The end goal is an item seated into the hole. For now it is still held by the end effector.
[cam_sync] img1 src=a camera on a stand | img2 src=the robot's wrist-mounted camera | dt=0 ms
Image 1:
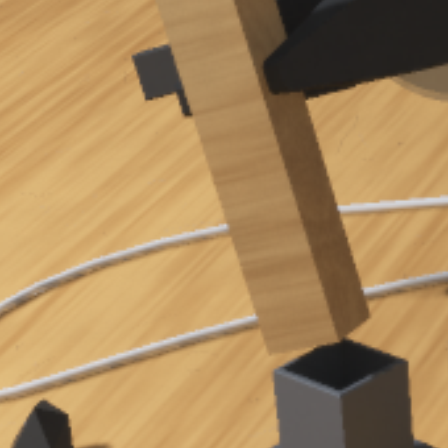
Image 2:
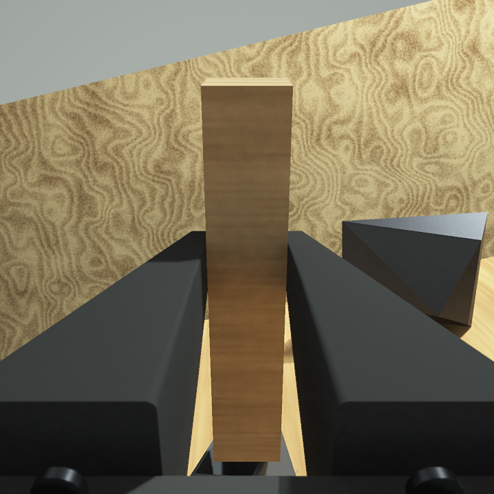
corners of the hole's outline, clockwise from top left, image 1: (281, 368), (339, 338), (397, 360), (340, 391)
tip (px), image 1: (320, 336)
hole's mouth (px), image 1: (339, 364)
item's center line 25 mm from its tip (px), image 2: (246, 362)

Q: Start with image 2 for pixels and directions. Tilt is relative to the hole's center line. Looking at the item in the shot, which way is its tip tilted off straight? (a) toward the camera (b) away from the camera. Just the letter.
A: b

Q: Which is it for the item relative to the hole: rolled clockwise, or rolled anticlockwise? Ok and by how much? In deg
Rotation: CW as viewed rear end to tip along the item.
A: 22° anticlockwise

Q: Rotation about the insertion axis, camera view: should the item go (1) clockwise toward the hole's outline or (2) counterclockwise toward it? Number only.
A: 1

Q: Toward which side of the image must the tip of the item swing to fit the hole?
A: Right

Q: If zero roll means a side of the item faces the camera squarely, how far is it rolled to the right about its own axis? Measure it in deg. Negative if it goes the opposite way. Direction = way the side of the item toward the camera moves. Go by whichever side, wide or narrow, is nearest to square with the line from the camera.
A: 0
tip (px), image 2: (246, 436)
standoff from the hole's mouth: 5.3 mm
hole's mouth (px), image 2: (235, 451)

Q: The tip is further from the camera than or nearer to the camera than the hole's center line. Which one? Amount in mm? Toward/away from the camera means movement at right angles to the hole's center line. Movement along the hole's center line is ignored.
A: 3.1 mm nearer

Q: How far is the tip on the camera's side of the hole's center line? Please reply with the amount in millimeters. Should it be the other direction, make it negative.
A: 3.1
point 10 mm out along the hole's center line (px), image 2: (225, 422)
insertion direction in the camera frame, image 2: [0.29, 0.92, 0.26]
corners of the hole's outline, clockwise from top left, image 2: (222, 430), (274, 431), (251, 477), (195, 473)
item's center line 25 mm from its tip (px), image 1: (286, 226)
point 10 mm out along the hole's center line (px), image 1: (336, 322)
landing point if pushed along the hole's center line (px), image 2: (252, 452)
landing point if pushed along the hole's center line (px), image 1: (322, 357)

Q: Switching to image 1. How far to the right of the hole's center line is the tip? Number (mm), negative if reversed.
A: -3.7

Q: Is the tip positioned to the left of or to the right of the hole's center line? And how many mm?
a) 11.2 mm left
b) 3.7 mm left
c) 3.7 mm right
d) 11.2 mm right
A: b

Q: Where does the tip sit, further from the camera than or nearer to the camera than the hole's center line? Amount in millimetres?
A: 3.9 mm further

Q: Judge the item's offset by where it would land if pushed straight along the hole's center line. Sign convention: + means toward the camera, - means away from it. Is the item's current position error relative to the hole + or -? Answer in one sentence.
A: The error is -.

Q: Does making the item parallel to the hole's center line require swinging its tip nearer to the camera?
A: no

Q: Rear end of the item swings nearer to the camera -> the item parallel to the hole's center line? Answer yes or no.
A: yes
